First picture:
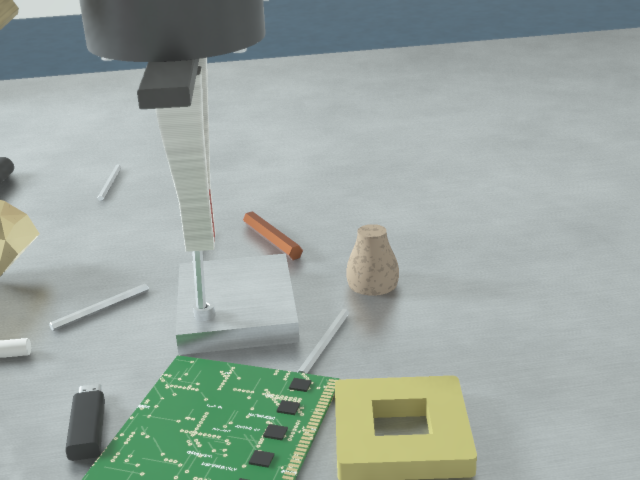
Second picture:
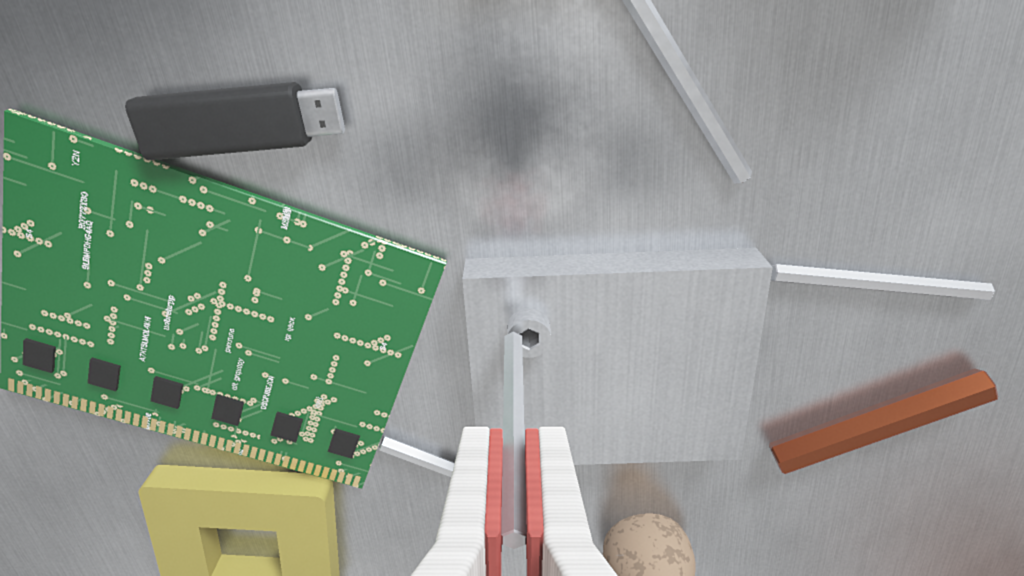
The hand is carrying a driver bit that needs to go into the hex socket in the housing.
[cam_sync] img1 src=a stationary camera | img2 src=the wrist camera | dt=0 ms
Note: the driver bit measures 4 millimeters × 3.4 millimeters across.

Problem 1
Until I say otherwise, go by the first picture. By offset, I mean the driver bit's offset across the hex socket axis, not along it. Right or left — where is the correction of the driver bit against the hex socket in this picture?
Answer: Right
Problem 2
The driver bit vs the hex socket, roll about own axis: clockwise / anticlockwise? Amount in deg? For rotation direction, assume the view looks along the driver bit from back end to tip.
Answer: 2° clockwise
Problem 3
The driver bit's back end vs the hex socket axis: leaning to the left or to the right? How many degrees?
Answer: 3° right
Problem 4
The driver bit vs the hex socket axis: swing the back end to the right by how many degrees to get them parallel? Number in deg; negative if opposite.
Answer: -3
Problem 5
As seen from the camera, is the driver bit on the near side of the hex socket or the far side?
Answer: near
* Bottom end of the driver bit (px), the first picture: (201, 307)
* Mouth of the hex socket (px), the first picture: (203, 305)
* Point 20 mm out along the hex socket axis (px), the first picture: (198, 263)
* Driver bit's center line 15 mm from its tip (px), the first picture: (199, 274)
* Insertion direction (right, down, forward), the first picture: [0.04, 0.89, 0.46]
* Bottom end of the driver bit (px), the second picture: (513, 339)
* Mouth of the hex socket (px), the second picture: (529, 339)
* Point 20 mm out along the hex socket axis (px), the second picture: (531, 400)
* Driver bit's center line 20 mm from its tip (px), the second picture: (513, 405)
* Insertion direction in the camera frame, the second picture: [0.00, -0.47, 0.88]
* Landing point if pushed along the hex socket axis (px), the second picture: (513, 335)
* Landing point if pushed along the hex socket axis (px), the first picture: (201, 309)
